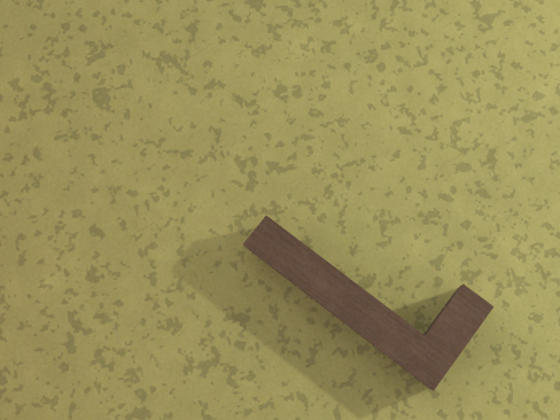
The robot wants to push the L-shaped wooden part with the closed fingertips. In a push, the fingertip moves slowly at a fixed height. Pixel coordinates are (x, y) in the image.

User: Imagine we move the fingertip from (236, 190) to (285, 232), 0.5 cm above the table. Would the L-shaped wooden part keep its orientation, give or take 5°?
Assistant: Yes
